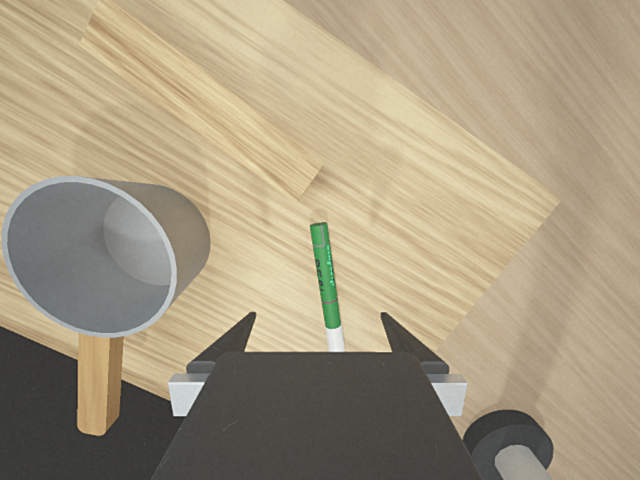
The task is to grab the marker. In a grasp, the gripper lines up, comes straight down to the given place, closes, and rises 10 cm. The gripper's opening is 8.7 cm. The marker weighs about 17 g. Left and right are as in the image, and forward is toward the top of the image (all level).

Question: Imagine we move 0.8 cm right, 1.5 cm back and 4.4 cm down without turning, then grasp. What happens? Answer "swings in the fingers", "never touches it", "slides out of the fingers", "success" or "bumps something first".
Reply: never touches it

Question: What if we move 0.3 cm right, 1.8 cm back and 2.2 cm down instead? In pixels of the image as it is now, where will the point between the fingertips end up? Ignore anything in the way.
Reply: (321, 319)

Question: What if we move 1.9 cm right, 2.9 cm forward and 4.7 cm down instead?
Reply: (340, 254)

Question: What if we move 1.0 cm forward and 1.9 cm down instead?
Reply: (318, 290)

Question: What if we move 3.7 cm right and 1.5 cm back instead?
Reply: (370, 332)

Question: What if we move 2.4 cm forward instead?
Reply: (318, 283)

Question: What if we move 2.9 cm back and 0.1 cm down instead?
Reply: (318, 350)
